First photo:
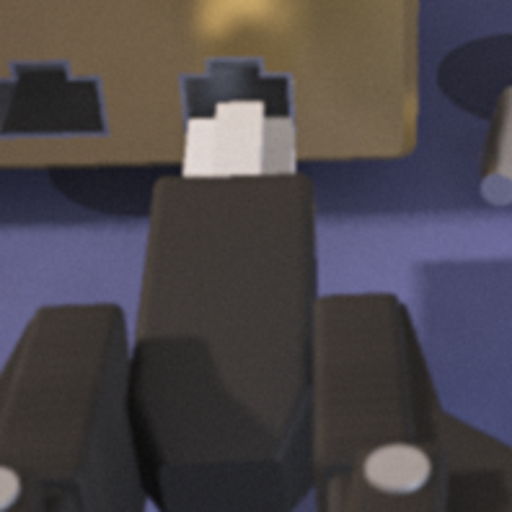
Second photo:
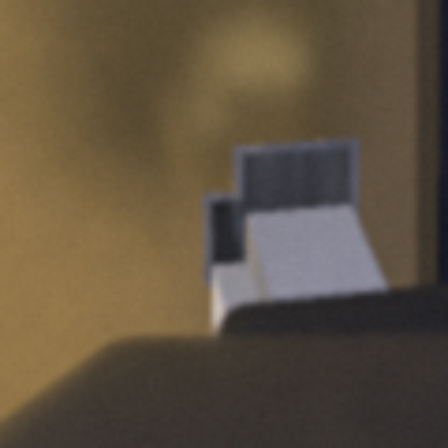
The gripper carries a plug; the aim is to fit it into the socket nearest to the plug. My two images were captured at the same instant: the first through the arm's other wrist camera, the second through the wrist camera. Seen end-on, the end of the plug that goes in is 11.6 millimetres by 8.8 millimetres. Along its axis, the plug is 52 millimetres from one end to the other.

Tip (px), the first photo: (243, 141)
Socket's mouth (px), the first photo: (238, 103)
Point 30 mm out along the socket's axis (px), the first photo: (227, 256)
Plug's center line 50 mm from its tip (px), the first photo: (224, 480)
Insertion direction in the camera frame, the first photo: [-0.12, -0.61, 0.78]
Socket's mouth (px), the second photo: (297, 233)
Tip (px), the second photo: (298, 292)
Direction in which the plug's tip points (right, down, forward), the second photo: [-0.18, -0.24, 0.96]
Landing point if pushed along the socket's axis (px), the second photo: (280, 220)
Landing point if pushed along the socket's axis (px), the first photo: (246, 95)
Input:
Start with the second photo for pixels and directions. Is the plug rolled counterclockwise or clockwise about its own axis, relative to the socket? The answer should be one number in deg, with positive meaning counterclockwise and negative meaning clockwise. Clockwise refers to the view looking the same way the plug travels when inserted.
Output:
0.0
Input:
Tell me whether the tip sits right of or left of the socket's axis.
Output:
Left
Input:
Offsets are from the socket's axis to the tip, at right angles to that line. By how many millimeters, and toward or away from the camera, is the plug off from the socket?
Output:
1.3 mm toward the camera.
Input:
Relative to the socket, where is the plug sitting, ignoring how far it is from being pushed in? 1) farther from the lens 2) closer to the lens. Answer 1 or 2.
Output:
2
